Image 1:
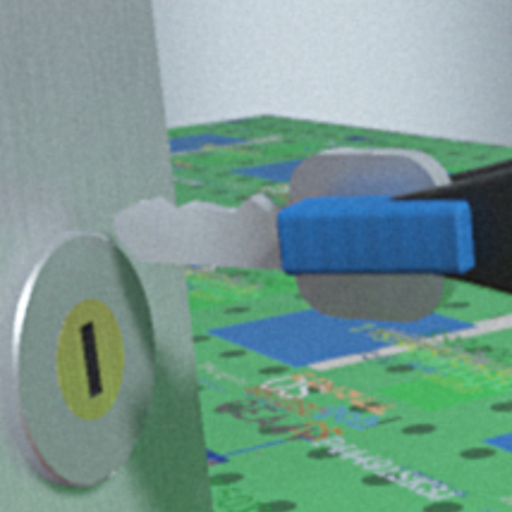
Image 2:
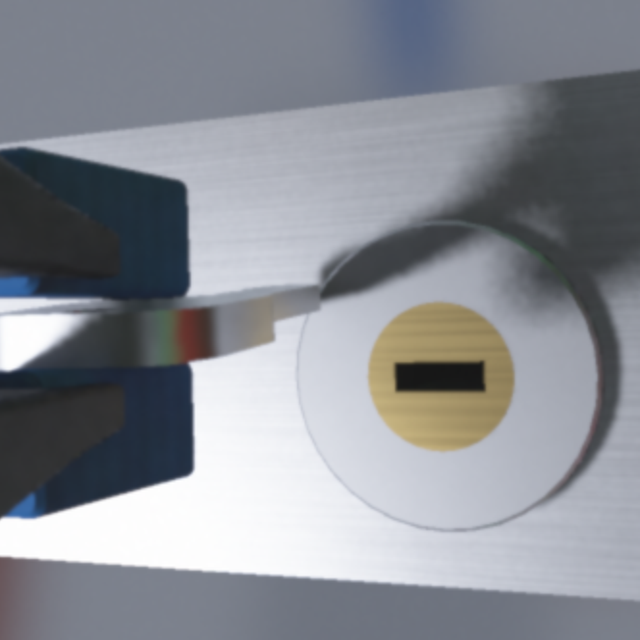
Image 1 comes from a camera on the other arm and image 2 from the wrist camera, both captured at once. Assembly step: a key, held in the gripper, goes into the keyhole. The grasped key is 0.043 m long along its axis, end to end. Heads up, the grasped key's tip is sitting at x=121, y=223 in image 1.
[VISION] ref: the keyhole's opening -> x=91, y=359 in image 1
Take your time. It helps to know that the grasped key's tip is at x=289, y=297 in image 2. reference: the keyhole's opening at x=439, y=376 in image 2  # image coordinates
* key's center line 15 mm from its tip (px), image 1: x=229, y=228
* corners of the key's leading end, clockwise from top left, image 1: x=114, y=214, x=126, y=210, x=128, y=231, x=116, y=235
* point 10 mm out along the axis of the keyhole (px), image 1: x=165, y=361
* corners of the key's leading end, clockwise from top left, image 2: x=277, y=285, x=300, y=284, x=302, y=309, x=278, y=310
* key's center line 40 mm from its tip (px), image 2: x=86, y=337
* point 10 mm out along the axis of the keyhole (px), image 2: x=409, y=384
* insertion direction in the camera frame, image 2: [0.43, -0.02, 0.90]
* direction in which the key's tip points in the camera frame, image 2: [0.39, -0.08, 0.92]
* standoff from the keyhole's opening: 1.4 mm
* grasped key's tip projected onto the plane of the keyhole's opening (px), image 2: x=295, y=297
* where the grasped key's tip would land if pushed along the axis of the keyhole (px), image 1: x=111, y=223
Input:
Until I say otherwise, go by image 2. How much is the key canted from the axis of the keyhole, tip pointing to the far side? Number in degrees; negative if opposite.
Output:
2
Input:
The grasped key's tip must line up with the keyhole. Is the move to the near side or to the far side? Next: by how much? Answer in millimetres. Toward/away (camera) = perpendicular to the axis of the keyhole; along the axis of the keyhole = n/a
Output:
near side, 14.0 mm
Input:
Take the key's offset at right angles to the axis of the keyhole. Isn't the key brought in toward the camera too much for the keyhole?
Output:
No
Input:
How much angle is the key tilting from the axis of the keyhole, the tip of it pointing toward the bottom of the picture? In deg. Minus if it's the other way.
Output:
-4
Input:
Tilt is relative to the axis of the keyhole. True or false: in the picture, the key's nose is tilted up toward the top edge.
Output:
True
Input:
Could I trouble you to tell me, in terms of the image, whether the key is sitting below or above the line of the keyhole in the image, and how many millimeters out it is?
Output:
Above, 9.5 mm
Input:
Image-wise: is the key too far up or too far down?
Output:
Too far up
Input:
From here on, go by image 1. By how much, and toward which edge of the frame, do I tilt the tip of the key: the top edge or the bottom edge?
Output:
3° toward the bottom edge
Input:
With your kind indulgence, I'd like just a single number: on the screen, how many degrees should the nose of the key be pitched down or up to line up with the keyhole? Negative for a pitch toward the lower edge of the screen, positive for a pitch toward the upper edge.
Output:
-3°
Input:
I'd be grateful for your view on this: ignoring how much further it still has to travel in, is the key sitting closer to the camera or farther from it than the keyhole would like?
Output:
farther
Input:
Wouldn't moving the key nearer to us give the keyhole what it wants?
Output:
Yes
